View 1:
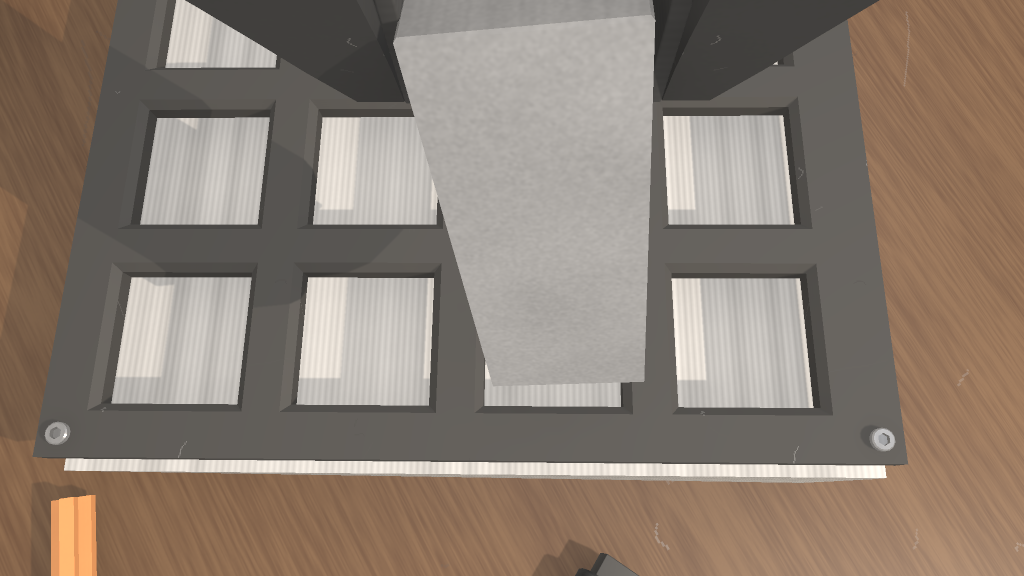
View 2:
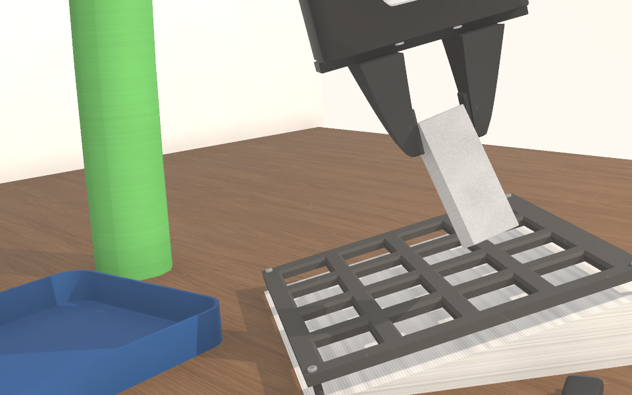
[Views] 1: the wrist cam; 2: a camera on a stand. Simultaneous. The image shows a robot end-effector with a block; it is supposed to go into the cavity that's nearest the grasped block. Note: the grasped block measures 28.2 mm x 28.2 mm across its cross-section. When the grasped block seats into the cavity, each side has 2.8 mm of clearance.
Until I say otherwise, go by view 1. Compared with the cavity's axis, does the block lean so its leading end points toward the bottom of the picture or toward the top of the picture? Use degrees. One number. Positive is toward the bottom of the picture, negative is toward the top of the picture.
21

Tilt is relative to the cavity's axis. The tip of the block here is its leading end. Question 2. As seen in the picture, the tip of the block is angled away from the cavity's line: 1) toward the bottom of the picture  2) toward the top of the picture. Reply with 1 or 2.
1

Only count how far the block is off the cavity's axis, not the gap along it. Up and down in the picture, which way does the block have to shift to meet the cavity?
Up

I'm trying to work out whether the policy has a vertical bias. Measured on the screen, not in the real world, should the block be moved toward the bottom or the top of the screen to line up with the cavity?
Top

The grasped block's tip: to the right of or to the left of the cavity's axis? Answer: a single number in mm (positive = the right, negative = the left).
1.8

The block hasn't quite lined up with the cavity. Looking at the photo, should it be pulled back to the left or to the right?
It should be pulled back to the left.

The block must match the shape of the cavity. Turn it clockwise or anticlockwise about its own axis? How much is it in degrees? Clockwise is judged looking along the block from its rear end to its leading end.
0°

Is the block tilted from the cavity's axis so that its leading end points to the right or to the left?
Right

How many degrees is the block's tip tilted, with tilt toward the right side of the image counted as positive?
6°

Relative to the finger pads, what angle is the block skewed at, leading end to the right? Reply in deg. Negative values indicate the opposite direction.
6
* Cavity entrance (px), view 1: (552, 336)
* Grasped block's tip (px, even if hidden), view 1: (567, 322)
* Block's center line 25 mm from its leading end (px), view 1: (557, 240)
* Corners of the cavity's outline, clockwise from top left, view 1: (485, 270), (619, 270), (624, 405), (482, 404)
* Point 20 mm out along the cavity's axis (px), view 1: (555, 316)
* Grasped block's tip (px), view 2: (490, 237)
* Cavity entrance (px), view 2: (496, 291)
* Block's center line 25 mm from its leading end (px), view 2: (472, 197)
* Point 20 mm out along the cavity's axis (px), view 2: (489, 260)
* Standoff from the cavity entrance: 35.2 mm
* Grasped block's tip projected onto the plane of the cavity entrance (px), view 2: (503, 293)
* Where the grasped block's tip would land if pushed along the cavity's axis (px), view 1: (560, 357)

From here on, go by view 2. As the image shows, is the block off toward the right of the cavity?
Yes
